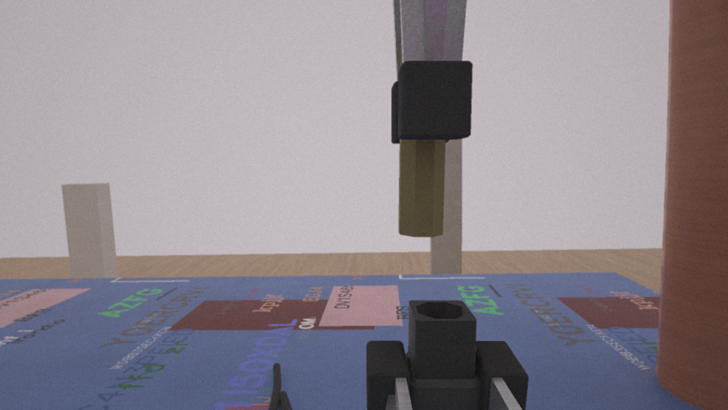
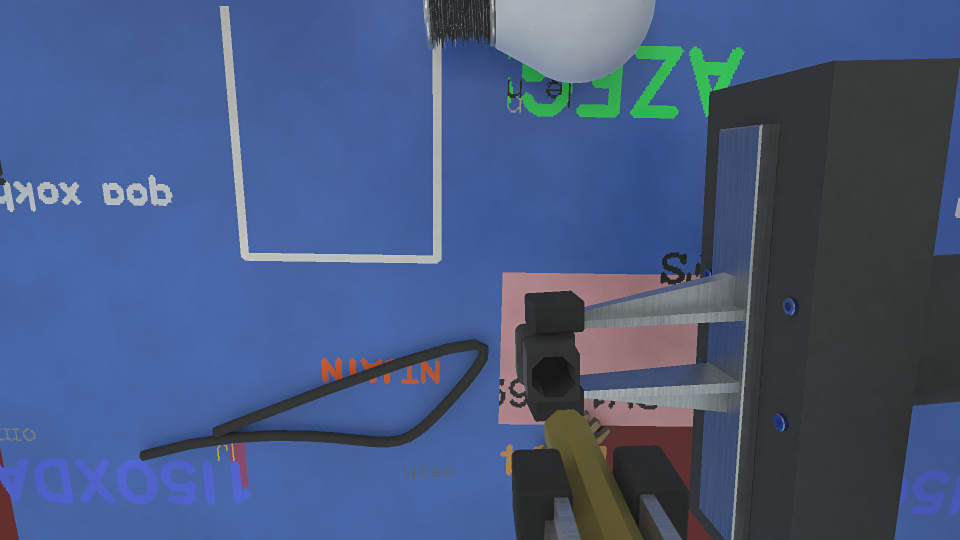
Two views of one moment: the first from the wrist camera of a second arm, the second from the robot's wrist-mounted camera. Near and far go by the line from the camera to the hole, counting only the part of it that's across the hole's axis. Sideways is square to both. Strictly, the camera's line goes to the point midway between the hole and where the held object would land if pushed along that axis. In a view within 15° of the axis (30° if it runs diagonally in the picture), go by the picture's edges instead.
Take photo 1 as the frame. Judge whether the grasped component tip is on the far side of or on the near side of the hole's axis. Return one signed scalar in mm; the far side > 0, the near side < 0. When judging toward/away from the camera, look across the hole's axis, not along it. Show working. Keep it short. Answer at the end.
Photo 1: tip at (420, 233), hole at (440, 309)
Photo 2: tip at (565, 429), hole at (553, 377)
Let g be the gap along the axis, d the offset away from photo 1's camera, and s the offset to the right in photo 1
s ≈ -5.4 mm
In photo 1 it looks 17.9 mm out along the axis: 0.94 g + 0.34 d + 0.01 s = 17.9
In photo 2 it looks -1.7 mm across the axis (right is positive): -0.87 d + 0.48 s = -1.7
Solving: g = 19.5 mm, d = -1.0 mm
Answer: -1.0

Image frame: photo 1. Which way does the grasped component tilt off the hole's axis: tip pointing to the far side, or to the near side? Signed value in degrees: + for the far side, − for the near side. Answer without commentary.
1

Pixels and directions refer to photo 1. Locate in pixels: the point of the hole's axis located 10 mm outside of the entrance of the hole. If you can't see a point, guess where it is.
(441, 270)

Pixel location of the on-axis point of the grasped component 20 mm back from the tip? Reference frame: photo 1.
(421, 150)

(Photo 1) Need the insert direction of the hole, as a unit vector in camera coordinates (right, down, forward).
[0.00, 0.99, 0.11]

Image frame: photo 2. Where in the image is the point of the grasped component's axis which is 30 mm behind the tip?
(594, 505)

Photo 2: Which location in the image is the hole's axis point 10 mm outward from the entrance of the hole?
(559, 392)

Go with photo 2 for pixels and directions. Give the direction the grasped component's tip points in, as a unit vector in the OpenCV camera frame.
[-0.01, -0.20, 0.98]

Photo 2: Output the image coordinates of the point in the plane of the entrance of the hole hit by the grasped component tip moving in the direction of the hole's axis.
(554, 396)

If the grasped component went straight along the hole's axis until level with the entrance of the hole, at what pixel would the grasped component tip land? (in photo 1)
(418, 310)
